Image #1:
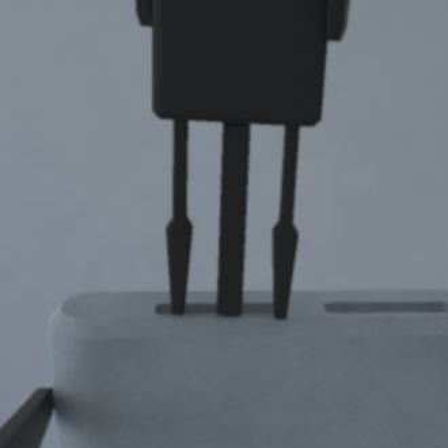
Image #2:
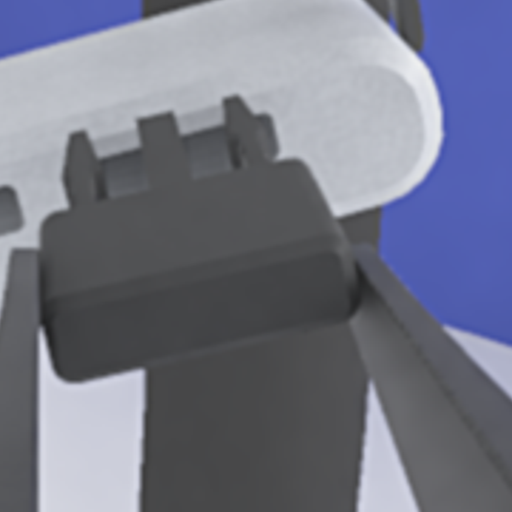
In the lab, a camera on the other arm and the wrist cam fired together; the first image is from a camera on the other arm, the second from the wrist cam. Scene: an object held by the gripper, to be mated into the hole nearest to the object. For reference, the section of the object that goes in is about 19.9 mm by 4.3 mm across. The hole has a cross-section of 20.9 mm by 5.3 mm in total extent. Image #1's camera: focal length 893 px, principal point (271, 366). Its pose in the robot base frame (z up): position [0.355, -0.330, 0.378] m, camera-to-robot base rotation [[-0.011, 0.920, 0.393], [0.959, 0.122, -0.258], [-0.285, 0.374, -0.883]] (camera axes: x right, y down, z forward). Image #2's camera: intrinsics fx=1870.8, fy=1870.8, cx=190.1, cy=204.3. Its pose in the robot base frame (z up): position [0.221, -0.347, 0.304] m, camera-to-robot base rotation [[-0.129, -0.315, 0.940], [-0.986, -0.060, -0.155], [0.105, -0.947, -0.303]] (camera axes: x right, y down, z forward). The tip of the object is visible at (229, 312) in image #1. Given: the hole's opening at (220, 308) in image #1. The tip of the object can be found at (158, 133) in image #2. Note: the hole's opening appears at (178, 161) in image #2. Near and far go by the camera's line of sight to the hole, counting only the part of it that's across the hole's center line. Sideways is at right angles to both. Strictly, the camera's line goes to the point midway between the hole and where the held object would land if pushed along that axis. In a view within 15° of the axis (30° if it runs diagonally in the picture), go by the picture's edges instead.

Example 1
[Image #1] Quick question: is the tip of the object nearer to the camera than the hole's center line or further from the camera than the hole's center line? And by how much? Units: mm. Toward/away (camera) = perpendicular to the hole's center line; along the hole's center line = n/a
3.7 mm nearer

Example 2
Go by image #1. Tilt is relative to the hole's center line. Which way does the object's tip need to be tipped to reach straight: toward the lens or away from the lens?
Toward the lens, by 2.8°.

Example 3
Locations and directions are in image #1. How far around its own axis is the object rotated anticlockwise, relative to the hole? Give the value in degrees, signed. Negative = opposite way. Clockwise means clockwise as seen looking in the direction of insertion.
-2.2

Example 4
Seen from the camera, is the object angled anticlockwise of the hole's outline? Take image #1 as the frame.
No

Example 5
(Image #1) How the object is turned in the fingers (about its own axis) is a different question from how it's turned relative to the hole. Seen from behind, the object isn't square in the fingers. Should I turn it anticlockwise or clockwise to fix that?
clockwise

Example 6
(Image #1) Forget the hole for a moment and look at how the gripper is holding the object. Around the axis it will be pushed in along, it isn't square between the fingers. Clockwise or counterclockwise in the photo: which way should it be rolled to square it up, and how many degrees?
clockwise, 13.0 degrees
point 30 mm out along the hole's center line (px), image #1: (219, 116)
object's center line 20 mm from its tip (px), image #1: (234, 186)
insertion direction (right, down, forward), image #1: [-0.01, 0.92, 0.38]
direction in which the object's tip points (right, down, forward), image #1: [-0.06, 0.90, 0.42]
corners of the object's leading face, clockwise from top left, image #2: (67, 132), (240, 93), (248, 133), (77, 172)
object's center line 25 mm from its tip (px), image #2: (175, 204)
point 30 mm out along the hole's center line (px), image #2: (220, 265)
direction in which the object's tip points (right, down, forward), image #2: [-0.08, -0.29, 0.95]
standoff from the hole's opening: 0.6 mm
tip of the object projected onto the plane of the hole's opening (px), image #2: (157, 131)
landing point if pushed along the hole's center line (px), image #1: (229, 315)

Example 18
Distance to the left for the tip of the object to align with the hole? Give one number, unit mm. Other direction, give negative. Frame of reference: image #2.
-0.9

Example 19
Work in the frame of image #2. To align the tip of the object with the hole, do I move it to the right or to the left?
right
